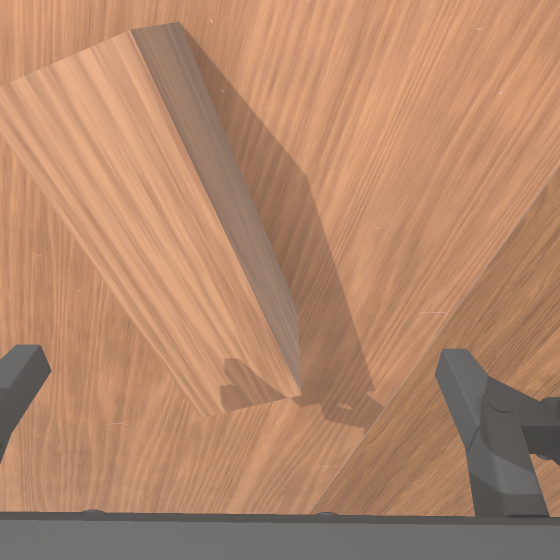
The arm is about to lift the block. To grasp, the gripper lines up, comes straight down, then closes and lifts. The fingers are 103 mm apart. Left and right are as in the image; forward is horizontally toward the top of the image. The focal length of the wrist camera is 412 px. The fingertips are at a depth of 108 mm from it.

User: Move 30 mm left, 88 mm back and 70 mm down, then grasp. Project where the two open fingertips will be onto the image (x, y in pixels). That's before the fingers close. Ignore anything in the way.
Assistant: [106, 385] and [302, 387]

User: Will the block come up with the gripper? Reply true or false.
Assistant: false

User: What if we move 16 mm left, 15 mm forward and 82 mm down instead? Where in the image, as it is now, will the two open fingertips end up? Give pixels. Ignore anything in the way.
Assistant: [91, 189] and [343, 191]
